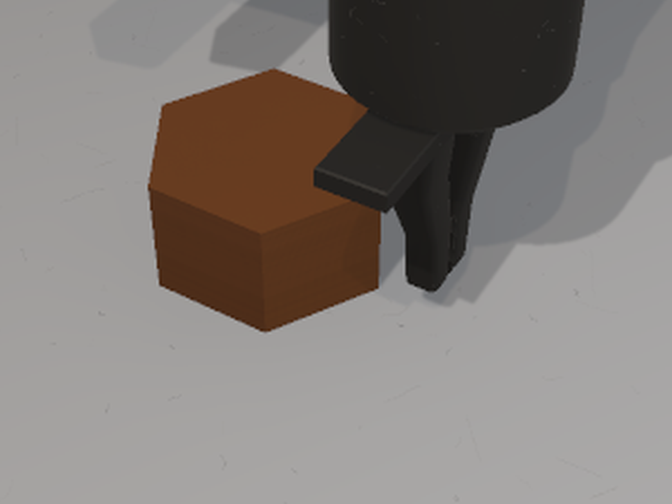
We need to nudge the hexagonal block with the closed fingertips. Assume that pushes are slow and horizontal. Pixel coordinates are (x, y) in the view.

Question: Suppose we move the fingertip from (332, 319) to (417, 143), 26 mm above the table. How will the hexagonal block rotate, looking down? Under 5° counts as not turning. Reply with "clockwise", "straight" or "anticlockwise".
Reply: anticlockwise

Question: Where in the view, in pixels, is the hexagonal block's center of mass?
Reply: (269, 196)

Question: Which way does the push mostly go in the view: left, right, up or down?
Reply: up
